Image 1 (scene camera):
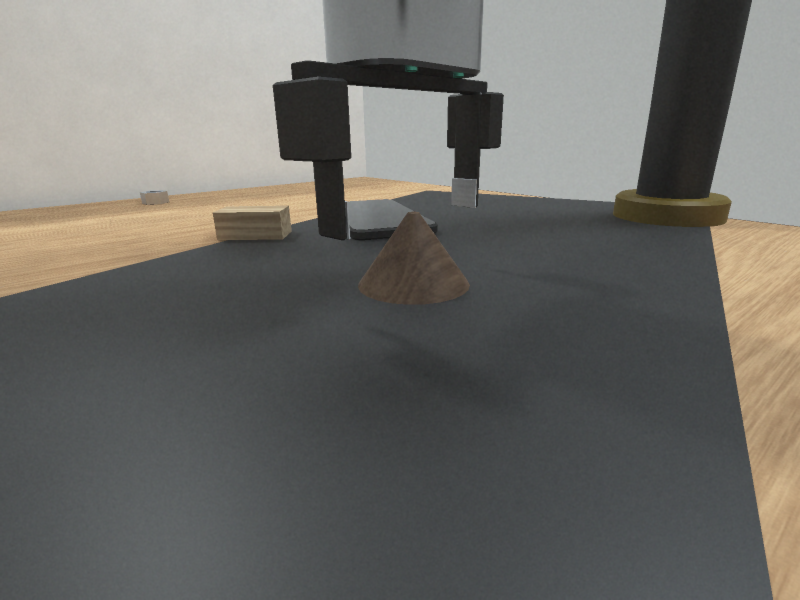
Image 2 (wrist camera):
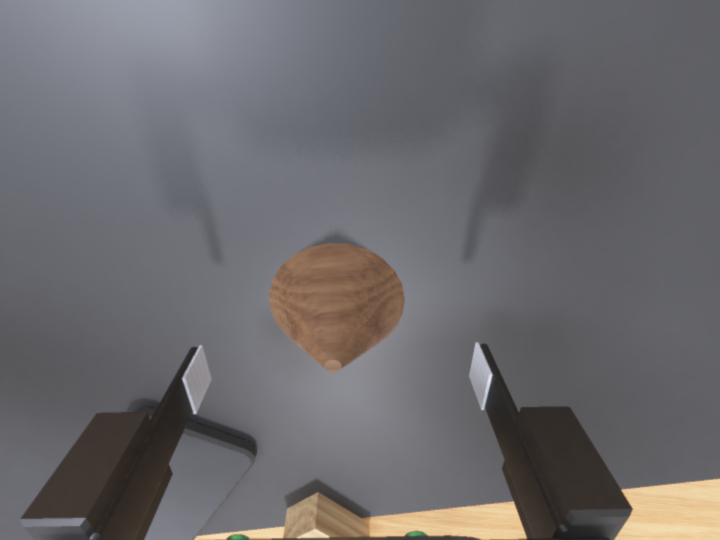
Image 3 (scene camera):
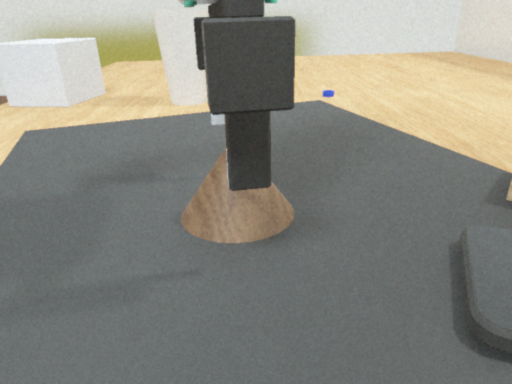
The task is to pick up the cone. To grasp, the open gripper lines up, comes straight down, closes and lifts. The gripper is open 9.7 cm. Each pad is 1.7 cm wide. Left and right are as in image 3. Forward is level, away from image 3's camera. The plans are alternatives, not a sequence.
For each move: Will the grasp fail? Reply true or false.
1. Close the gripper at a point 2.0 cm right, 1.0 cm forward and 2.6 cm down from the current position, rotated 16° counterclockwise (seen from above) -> true
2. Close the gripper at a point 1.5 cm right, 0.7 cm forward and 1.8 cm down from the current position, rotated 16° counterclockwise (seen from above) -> true
